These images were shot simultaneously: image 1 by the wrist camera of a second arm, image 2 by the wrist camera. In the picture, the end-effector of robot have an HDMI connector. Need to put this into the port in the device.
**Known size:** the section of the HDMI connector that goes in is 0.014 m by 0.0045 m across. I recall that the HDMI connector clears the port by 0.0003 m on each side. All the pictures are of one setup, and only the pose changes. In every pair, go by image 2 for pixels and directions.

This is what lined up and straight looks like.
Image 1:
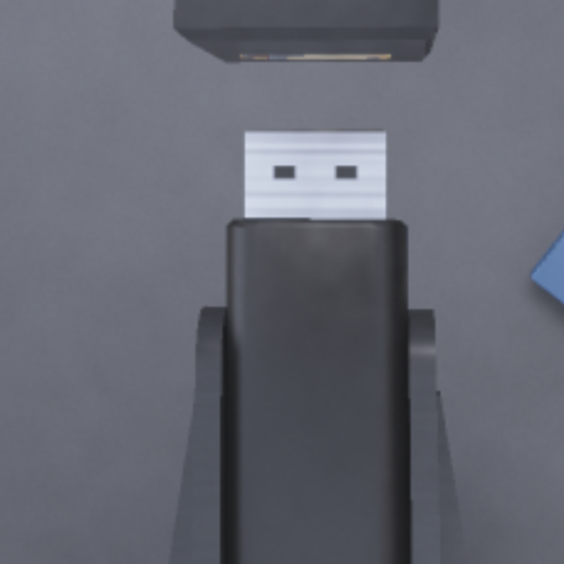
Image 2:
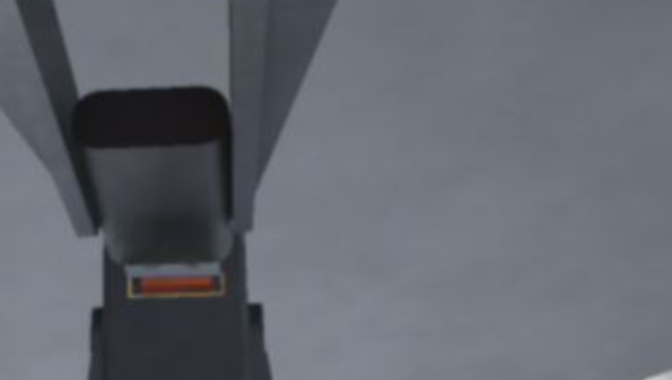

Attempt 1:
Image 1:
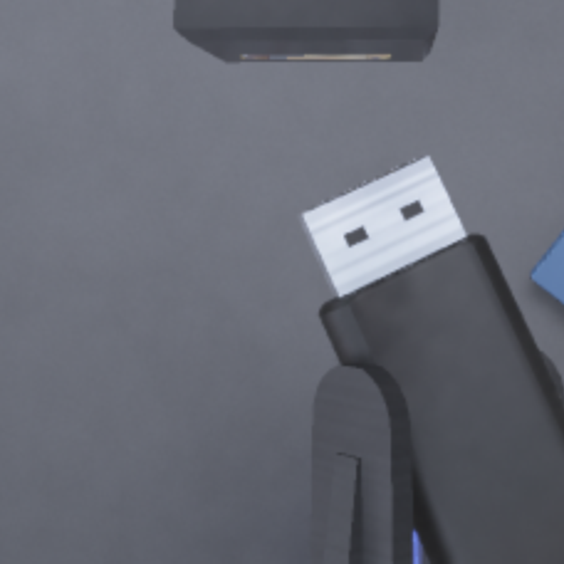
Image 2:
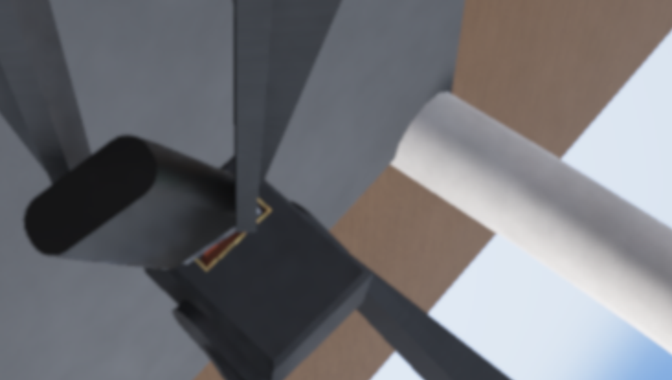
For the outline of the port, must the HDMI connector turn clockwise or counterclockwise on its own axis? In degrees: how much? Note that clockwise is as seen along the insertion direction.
15° counterclockwise
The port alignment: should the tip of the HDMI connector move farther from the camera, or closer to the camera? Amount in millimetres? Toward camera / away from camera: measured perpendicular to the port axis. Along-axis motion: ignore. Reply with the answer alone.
4.8 mm farther
